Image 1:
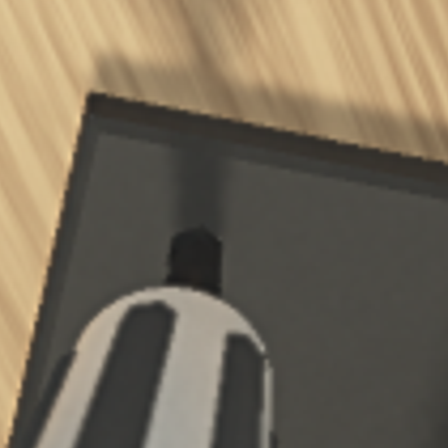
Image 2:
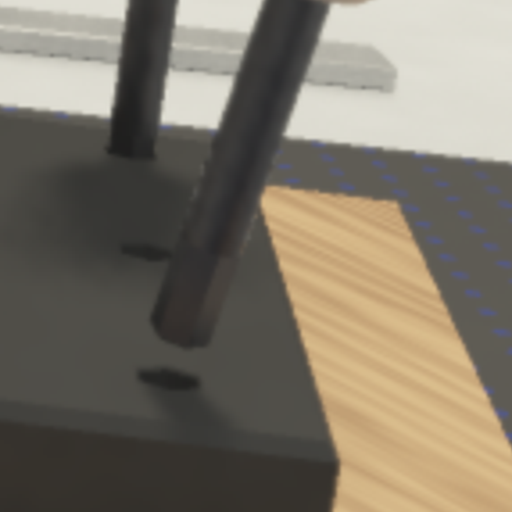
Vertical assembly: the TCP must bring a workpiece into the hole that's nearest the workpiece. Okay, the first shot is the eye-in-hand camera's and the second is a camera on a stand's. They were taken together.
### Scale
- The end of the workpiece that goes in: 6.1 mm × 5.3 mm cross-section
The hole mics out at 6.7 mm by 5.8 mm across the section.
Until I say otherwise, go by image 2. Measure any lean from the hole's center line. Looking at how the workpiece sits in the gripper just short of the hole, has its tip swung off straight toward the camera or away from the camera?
Its tip has swung 4.5° away from the camera.
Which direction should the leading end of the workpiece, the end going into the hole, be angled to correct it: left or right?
right
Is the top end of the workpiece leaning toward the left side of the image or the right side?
Right side
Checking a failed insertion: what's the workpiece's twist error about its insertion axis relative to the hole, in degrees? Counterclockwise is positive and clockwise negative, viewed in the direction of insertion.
13.8°
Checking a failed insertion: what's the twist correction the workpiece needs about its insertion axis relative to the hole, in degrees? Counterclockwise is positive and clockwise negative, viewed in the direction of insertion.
-13.8°
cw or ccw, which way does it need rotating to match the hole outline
cw
